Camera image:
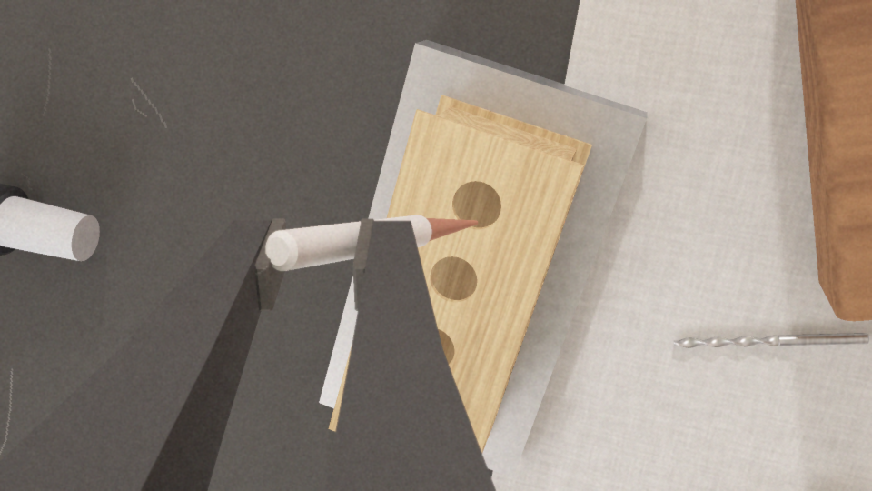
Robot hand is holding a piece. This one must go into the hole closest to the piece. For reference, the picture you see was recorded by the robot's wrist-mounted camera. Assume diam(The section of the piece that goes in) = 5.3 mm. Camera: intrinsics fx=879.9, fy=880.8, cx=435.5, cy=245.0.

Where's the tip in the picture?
(475, 222)
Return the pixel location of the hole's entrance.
(476, 205)
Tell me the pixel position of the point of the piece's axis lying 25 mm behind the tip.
(423, 230)
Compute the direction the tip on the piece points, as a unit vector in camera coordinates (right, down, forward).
[0.47, -0.09, 0.88]
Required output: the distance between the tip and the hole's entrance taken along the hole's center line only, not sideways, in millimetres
14.1
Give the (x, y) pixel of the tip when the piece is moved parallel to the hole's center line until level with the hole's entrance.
(487, 207)
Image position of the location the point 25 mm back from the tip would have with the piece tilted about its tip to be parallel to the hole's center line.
(452, 255)
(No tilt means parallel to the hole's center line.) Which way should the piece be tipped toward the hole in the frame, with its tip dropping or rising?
rising
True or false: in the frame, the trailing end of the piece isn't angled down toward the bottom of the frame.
True
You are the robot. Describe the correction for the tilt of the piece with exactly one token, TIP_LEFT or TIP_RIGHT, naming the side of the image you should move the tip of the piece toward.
TIP_LEFT
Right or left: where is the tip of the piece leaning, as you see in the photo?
right
